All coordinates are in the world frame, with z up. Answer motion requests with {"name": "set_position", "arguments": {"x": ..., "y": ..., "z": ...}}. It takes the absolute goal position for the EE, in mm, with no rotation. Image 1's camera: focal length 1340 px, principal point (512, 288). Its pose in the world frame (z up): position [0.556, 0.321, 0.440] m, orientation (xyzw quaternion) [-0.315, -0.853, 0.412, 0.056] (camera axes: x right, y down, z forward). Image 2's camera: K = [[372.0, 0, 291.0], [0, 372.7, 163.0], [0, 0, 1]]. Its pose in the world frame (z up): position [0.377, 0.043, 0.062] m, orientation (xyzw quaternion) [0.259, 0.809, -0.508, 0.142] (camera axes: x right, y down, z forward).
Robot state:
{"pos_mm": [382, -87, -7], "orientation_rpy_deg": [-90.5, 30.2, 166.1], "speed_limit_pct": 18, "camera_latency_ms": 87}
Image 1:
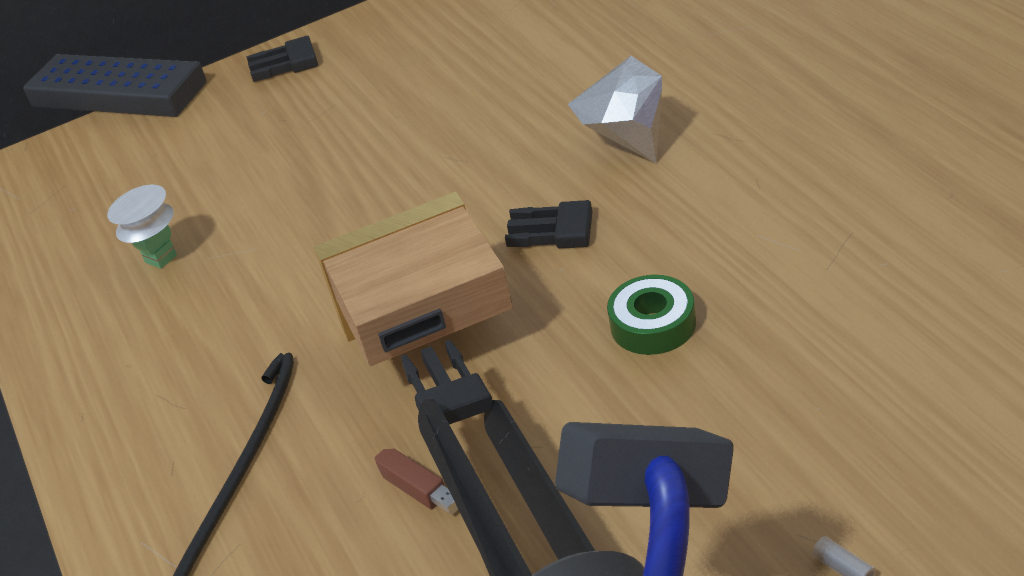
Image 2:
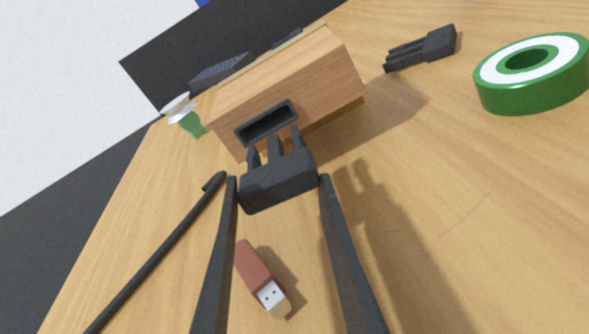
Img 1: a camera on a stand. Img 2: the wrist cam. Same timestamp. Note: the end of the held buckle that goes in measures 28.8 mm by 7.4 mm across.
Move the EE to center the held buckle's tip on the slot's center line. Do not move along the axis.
{"name": "set_position", "arguments": {"x": 384, "y": -87, "z": -1}}
